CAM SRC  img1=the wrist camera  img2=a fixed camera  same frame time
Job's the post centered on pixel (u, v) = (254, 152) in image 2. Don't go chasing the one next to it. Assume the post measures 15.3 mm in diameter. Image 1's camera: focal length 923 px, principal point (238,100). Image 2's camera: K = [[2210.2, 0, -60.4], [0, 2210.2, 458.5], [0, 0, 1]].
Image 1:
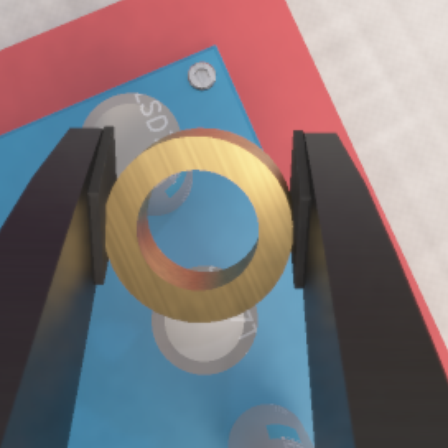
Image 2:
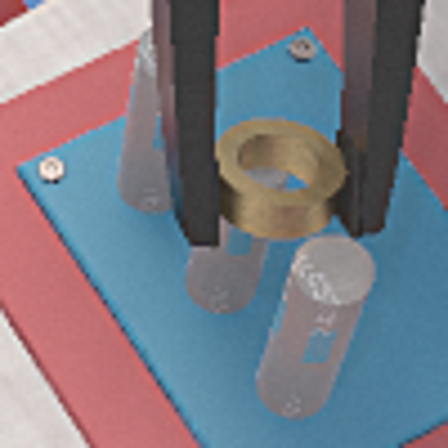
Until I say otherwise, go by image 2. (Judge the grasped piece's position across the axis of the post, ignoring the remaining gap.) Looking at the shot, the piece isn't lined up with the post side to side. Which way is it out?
Right

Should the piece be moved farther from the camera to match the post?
Yes

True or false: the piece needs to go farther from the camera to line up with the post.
True

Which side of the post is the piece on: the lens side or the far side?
the lens side

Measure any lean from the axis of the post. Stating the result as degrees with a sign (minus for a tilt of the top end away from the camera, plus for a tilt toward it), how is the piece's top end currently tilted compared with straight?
-17°
